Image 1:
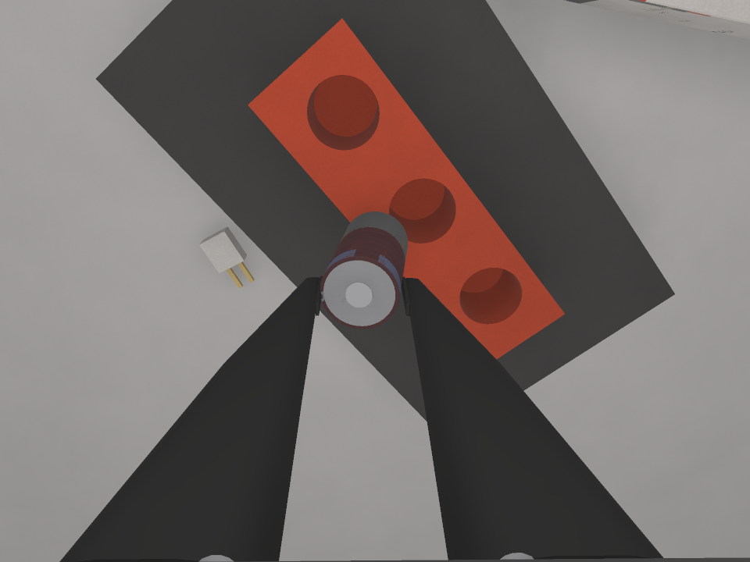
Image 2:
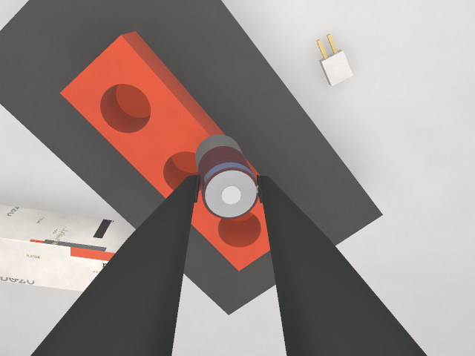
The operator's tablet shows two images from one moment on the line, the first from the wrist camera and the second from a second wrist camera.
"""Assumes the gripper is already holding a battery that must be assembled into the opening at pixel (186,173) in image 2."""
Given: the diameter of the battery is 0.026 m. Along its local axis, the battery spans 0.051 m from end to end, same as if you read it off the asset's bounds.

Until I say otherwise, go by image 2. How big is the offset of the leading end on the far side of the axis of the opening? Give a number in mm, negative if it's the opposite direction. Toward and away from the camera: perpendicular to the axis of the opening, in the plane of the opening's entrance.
-15
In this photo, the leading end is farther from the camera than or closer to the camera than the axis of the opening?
Closer
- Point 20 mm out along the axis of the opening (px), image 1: (428, 227)
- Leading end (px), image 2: (218, 156)
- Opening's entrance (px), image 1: (422, 211)
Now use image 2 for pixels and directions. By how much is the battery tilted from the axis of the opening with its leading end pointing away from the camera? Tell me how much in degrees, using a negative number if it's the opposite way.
2
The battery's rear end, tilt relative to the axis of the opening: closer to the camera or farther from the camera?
Closer
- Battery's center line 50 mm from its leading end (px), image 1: (359, 294)
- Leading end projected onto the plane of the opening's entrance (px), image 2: (218, 154)
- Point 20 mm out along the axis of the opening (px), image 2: (183, 187)
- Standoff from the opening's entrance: 3 mm
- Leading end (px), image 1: (376, 241)
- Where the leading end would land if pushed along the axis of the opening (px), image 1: (375, 239)
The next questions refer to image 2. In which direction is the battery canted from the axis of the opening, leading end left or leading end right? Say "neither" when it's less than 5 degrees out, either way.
Left
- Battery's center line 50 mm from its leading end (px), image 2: (231, 194)
